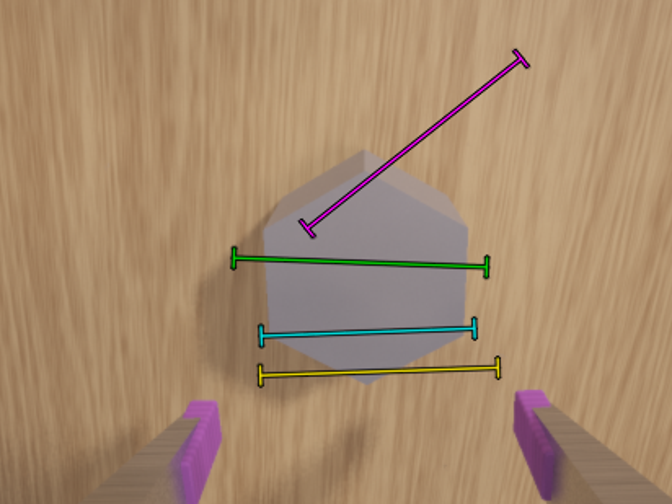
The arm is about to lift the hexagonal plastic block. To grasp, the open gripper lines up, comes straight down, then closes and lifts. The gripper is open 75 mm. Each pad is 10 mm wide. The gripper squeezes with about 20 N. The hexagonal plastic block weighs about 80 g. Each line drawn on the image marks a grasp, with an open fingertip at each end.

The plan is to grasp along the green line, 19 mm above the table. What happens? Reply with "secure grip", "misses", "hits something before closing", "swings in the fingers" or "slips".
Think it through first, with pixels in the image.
Open fingertips: [233, 258] and [486, 267]
Way in: clear.
The fingers overlap it by 17 mm from their tips.
Width at the pads: 53 mm
Once gripped, the pads press on it head-on.
Weight: about 80 g
Center of mass: [365, 260], 1 mm horizontally from the middle of where it's gripped
The pads can hold that.
Answer: secure grip
